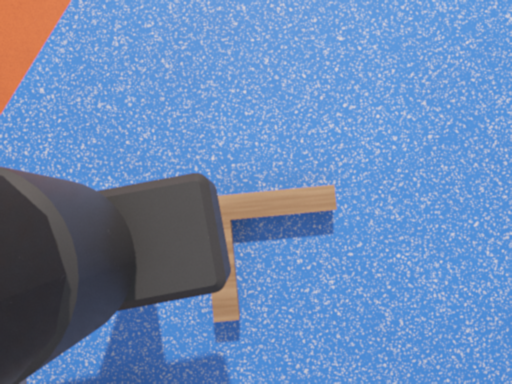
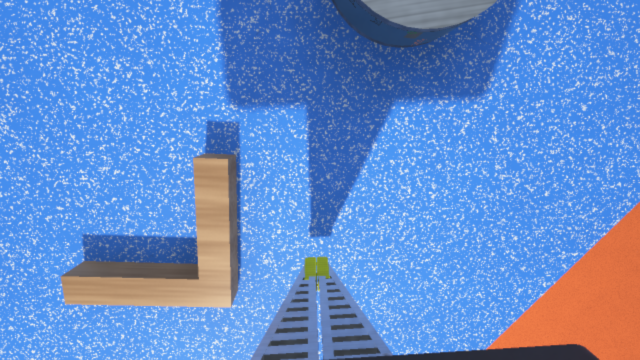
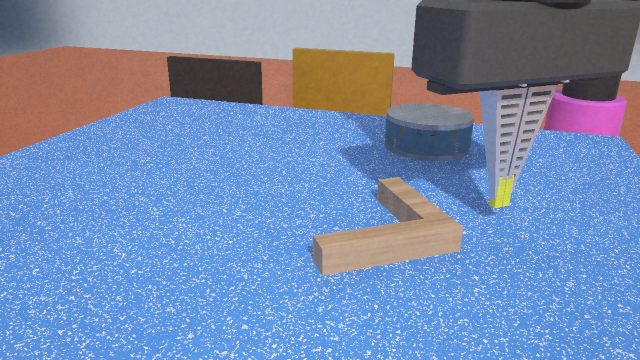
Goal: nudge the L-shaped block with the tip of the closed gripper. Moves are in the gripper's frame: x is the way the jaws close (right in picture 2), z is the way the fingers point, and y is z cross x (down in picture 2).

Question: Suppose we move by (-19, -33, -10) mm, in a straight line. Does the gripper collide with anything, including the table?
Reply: No

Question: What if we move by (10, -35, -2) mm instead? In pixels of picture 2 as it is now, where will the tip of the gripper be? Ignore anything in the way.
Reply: (332, 203)

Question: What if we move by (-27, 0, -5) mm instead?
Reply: (268, 269)

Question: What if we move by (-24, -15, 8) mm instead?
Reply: (273, 233)
